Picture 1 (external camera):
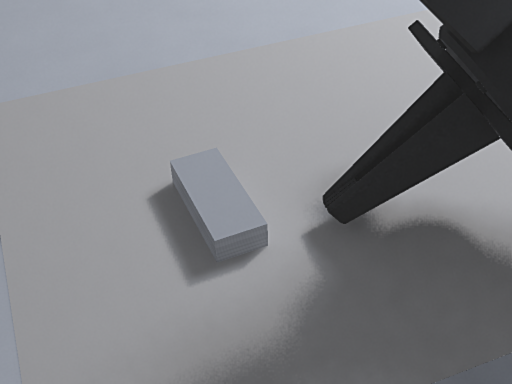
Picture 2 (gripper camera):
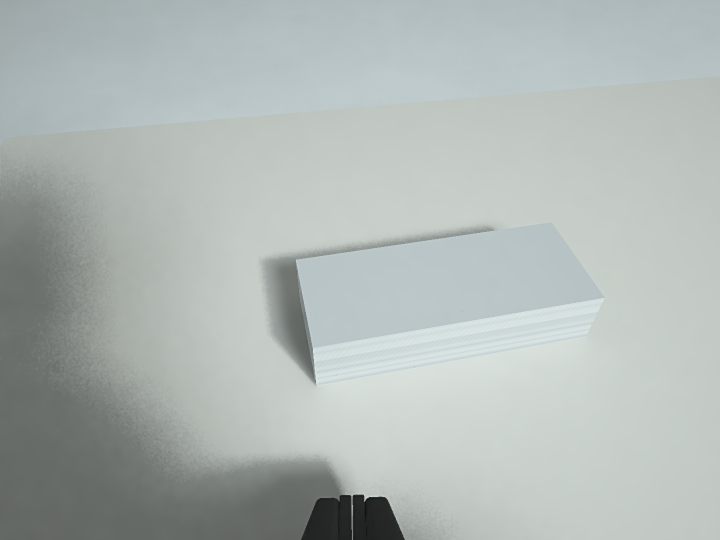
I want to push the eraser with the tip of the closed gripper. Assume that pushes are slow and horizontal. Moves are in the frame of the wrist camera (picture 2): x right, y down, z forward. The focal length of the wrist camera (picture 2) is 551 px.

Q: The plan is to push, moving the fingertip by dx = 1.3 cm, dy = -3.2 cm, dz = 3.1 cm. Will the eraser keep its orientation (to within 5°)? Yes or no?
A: No
